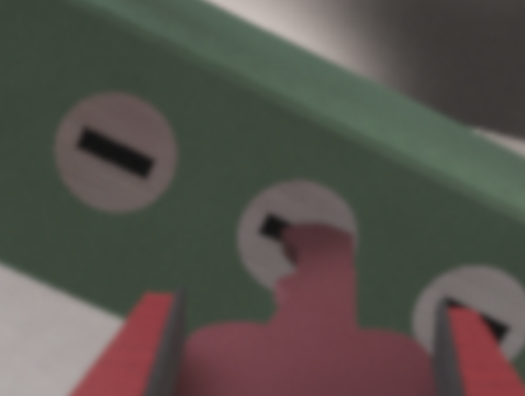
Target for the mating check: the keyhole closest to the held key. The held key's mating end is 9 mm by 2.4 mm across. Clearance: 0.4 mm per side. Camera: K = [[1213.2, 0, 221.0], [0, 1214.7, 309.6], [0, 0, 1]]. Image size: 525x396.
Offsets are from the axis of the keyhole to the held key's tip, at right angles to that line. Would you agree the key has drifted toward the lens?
Yes

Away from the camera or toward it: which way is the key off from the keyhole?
toward

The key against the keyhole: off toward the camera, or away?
toward the camera

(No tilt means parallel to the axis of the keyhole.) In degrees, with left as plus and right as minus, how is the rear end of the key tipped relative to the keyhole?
+2.1°

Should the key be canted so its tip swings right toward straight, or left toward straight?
Left

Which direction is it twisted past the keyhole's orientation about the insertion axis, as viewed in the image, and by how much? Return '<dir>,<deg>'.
counterclockwise,24.3

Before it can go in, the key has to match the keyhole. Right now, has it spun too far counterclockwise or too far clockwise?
counterclockwise

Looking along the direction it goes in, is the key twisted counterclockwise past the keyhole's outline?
Yes.

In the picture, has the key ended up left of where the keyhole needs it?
No

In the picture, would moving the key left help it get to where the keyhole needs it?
Yes

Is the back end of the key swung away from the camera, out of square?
Yes

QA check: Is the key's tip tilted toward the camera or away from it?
The tip is tilted 1.6° toward the camera.
